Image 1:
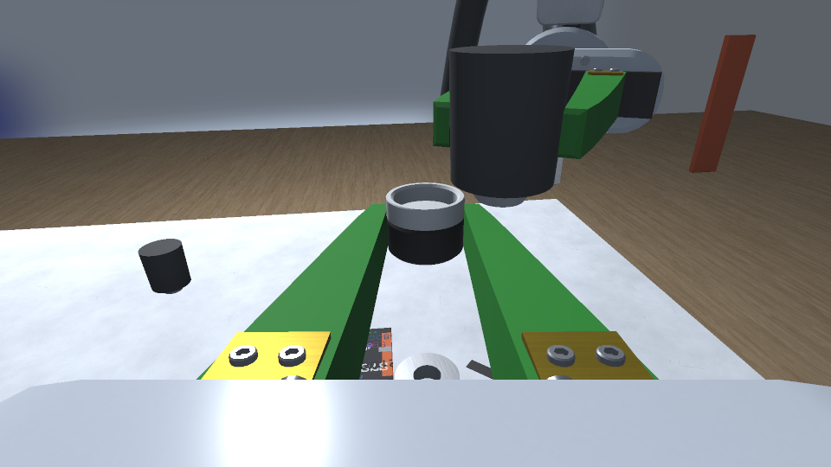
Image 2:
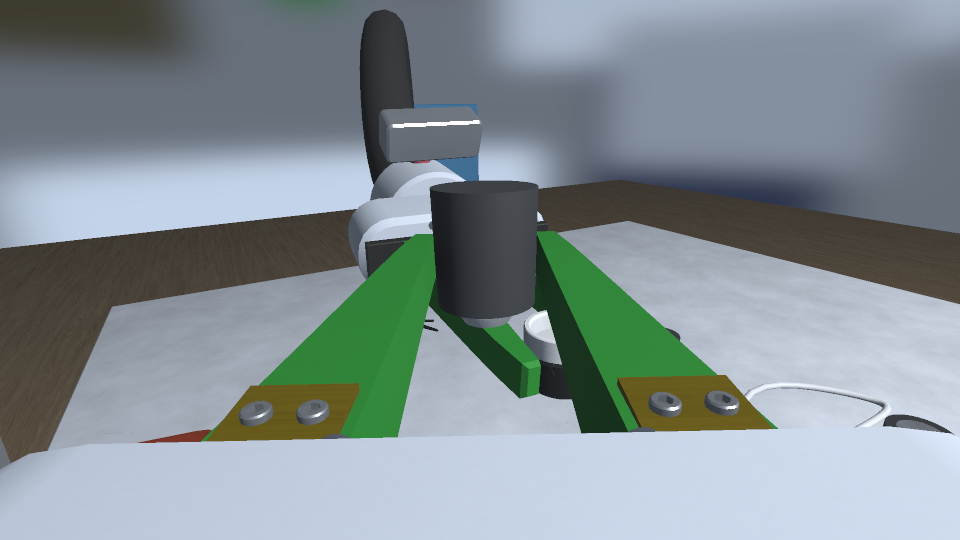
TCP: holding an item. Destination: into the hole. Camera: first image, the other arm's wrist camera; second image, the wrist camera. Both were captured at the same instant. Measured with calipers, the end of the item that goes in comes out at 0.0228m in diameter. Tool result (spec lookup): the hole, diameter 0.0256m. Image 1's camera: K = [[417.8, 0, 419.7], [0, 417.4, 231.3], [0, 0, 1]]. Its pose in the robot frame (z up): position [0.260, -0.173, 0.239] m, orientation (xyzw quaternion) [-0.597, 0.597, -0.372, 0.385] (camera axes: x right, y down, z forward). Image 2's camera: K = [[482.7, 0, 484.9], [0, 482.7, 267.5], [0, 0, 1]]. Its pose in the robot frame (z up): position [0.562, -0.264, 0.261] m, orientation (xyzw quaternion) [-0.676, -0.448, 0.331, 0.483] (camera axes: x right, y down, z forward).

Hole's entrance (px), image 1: (425, 194)
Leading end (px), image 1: (499, 197)
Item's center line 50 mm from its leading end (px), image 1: (510, 50)
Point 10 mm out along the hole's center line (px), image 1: (425, 170)
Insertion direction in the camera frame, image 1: [0.01, 0.90, 0.43]
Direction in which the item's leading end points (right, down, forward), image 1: [0.02, 0.89, 0.46]
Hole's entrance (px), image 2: (564, 324)
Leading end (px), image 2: (486, 318)
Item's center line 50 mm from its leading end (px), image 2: (484, 187)
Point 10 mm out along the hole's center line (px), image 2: (565, 300)
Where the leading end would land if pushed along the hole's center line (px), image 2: (486, 325)
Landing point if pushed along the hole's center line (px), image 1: (499, 205)
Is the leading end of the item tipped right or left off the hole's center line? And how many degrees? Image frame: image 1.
Right, 1°
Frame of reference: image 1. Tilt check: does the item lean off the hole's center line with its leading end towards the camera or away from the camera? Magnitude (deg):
Away, 2°
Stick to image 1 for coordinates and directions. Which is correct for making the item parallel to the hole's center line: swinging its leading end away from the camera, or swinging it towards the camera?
Towards
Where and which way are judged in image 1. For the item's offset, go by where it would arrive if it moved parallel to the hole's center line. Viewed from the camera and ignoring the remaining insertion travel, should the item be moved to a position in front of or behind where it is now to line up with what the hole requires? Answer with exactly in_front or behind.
behind
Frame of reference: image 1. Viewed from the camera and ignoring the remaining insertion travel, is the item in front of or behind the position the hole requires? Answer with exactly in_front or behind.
in_front
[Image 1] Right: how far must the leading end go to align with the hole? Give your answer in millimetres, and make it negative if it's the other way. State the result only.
-28
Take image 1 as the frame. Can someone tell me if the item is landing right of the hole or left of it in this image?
It's landing right of it.
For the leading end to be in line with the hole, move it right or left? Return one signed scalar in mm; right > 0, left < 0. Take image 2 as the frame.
30
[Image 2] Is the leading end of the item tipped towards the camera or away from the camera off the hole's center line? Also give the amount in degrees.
Towards, 2°
